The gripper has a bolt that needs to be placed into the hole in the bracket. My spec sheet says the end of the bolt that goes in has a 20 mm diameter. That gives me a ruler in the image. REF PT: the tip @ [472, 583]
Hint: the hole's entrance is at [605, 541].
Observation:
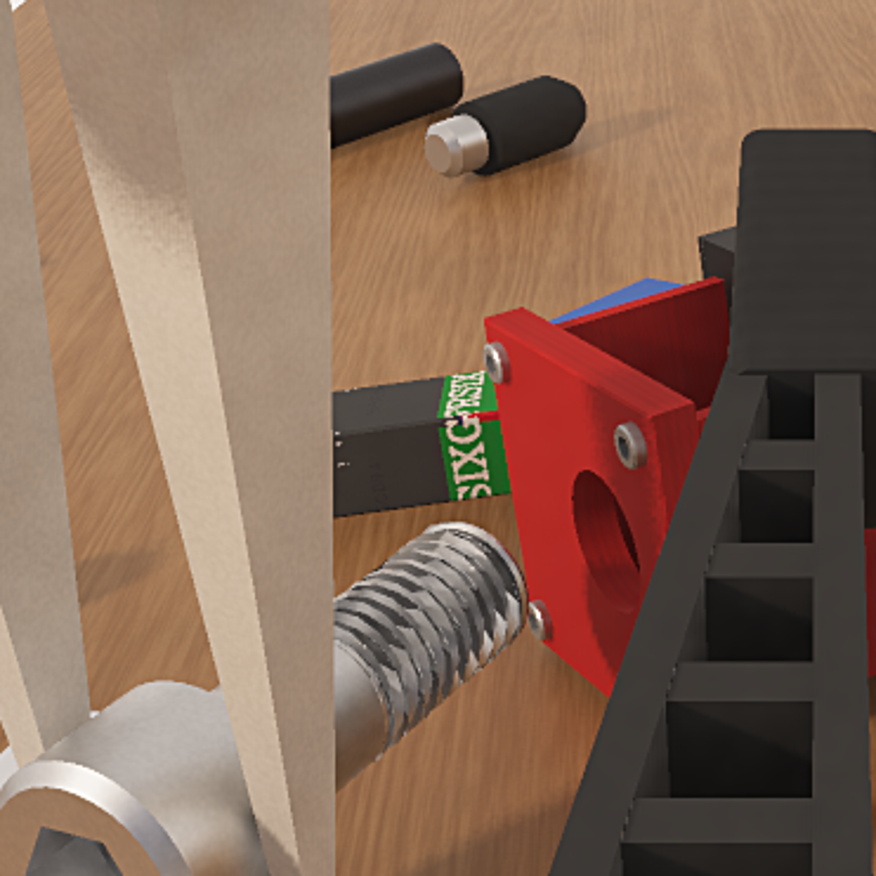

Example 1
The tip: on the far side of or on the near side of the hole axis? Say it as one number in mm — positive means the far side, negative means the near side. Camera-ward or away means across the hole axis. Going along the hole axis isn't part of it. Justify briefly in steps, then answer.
Tip at [472, 583], hole at [605, 541]
Gap along the axis ≈ 20.0 mm
Pushed straight in, it lands at [601, 537]
Its miss has a component of 2.9 px to the far side
Scale that way ≈ 2.5 px/mm
Offset = 2.9 / 2.5 = 1.2 mm
Answer: 1.2
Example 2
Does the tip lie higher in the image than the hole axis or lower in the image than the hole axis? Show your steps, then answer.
Tip at [472, 583], hole at [605, 541]
Gap along the axis ≈ 20.0 mm
Pushed straight in, it lands at [601, 537]
Its miss has a component of 4.4 px toward the top of the picture
Scale that way ≈ 7.07 px/mm
Offset = 4.4 / 7.07 = 0.6 mm
Answer: Higher
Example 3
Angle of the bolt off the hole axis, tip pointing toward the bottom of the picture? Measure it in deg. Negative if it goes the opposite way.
-14
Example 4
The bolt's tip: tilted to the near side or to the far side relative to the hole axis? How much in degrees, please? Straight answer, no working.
29° to the far side
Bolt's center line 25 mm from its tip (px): [362, 671]
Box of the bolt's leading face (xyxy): [419, 523, 528, 642]
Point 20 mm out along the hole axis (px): [476, 586]
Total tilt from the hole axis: 32°
